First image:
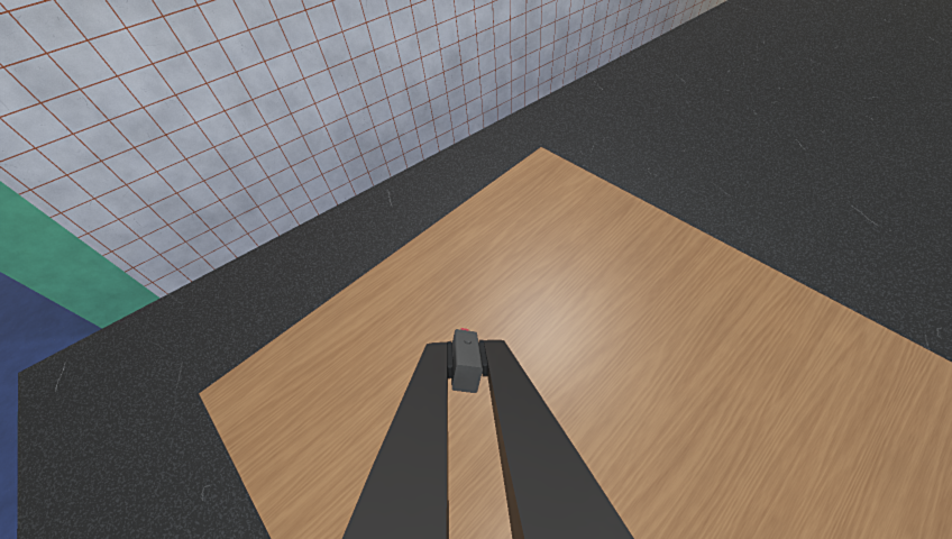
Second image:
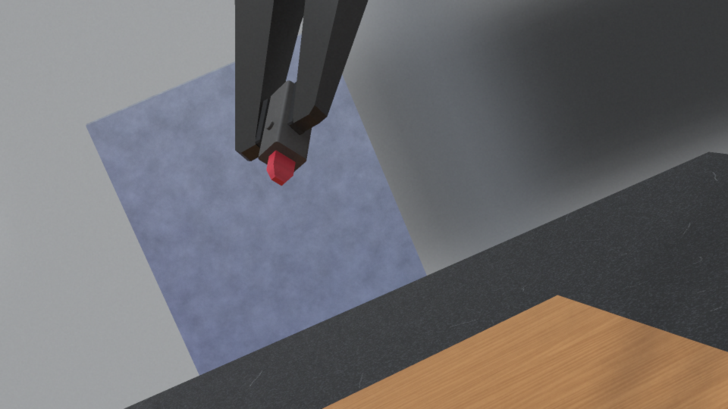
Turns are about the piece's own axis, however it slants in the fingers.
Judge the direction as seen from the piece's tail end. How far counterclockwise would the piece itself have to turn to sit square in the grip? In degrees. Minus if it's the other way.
12
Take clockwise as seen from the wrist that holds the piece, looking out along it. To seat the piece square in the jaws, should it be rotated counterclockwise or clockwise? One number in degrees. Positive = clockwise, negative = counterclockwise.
-12
